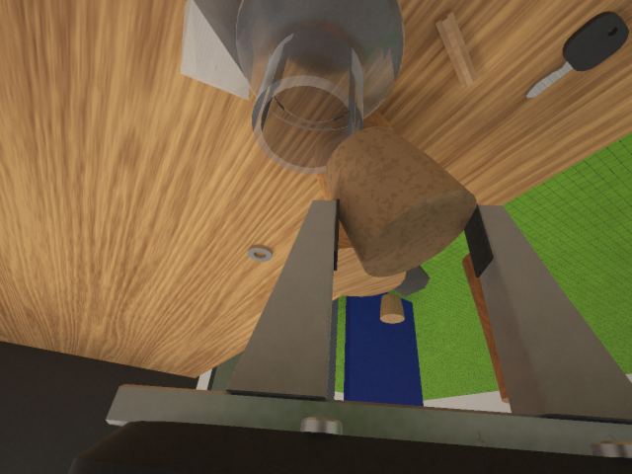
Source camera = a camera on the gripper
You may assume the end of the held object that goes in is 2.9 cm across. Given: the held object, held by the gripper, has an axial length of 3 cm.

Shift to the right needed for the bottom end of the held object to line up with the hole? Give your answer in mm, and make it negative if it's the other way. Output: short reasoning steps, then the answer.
Leading end at [362, 164], hole at [307, 131]
Gap along the axis ≈ 12.8 mm
Pushed straight in, it lands at [362, 137]
Its miss has a component of 55.3 px to the right
Scale that way ≈ 3.15 px/mm
Offset = 55.3 / 3.15 = 17.6 mm
So: -17.6
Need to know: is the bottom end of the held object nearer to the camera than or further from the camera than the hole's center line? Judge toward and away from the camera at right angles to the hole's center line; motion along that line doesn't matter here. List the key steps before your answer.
Leading end at [362, 164], hole at [307, 131]
Gap along the axis ≈ 12.8 mm
Pushed straight in, it lands at [362, 137]
Its miss has a component of 2.0 px further from the camera
Scale that way ≈ 2.71 px/mm
Offset = 2.0 / 2.71 = 0.7 mm
So: Further
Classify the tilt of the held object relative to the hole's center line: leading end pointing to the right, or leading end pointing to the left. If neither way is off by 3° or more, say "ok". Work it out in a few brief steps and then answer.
Leading end at [362, 164]
20 mm back along its center line: [398, 211]
If it were straight, that would be at [363, 215]
The difference has a component of 35.1 px to the right
At about 3.89 px/mm, that's 35.1 / 3.89 = 9.0 mm
Its tail end leans asin(9.0 / 20) = 27° that way, so its leading end points to the left
So: Left
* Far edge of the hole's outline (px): [307, 167]
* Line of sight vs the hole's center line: 35°
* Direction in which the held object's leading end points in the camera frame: [-0.39, -0.74, 0.55]
